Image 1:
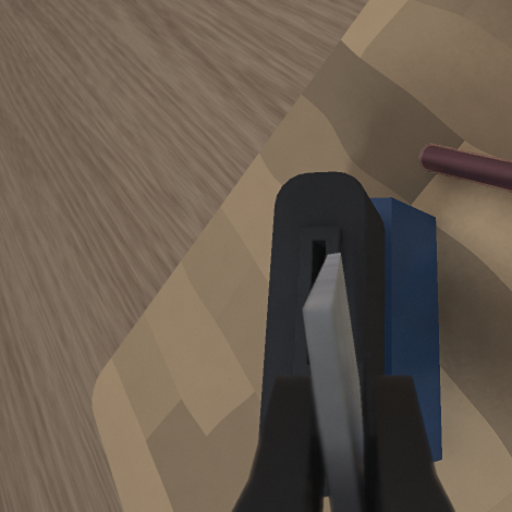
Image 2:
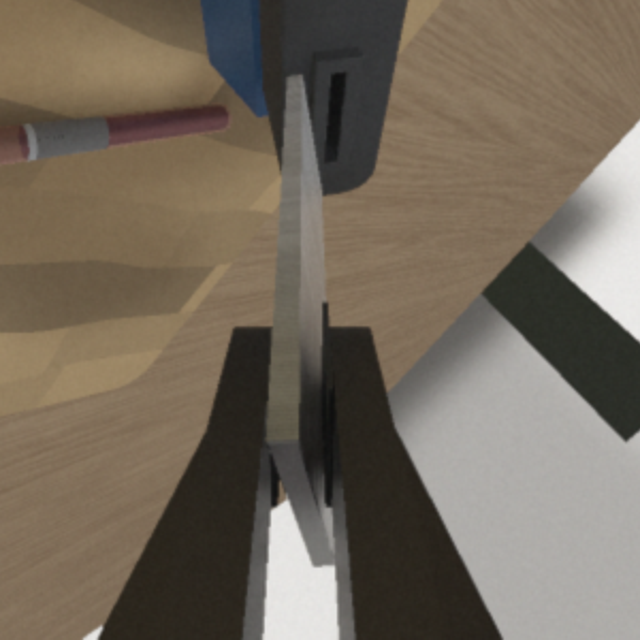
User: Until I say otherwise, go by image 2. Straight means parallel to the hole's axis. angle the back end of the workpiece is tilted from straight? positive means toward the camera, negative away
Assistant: +17°

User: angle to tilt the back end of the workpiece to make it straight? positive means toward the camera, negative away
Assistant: -17°

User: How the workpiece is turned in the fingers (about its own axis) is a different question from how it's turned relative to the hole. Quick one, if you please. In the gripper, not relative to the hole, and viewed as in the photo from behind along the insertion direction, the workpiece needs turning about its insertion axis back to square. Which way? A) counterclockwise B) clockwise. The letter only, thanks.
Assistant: B

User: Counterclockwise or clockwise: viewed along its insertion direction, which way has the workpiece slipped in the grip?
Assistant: It has slipped counterclockwise in the grip.

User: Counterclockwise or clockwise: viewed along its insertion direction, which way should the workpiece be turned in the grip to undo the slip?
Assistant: It should be turned clockwise in the grip.

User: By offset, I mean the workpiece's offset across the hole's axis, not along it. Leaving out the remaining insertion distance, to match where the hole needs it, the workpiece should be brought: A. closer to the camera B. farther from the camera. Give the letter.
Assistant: B

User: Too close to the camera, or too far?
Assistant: Too close.

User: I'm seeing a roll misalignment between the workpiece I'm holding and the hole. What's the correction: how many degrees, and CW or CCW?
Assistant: 8° CW

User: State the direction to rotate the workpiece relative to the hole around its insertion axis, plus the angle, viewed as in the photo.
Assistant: clockwise, 8°

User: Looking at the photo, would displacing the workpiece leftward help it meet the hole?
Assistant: No

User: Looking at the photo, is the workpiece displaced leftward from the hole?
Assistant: Yes

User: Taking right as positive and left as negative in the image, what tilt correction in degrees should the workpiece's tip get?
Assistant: -8°
